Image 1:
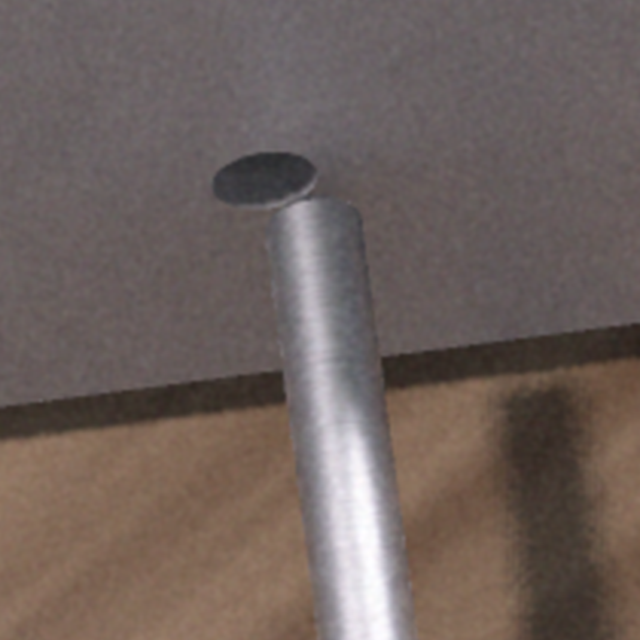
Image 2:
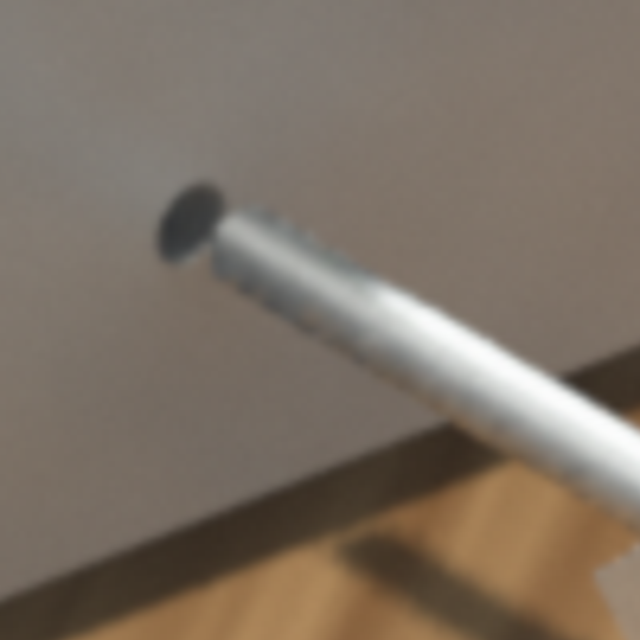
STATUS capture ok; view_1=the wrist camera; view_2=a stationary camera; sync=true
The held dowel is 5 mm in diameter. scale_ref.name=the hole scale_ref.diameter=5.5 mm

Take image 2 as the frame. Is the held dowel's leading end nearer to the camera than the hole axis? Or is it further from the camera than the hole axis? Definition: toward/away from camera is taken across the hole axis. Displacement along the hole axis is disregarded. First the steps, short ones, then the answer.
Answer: Image 2: tip at [233, 239], hole at [191, 224]
Image 1: tip at [311, 212], hole at [264, 181]
Let g be the gap along the axis, d the offset away from image 2's camera, and s the offset downward in image 2
s ≈ -0.5 mm
In image 2 it looks 2.6 mm out along the axis: 0.77 g + 0.63 d = 2.6
In image 1 it looks 2.2 mm across the axis (right is positive): 0.77 d - 0.64 s = 2.2
Solving: g = 1.4 mm, d = 2.4 mm
So: further
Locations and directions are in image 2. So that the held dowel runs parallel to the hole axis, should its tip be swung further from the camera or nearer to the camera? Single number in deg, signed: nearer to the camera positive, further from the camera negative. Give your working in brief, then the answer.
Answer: Tip at [233, 239]
30 mm back along its center line: [586, 452]
If it were straight, that would be at [585, 450]
The difference has a component of 1.7 px further from the camera
At about 10.38 px/mm, that's 1.7 / 10.38 = 0.2 mm
Its back end leans asin(0.2 / 30) = 0° that way
So: 0
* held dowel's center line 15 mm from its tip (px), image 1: [347, 487]
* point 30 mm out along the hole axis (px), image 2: [541, 435]
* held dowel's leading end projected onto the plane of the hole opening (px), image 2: [217, 229]
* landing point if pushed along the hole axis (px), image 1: [308, 186]
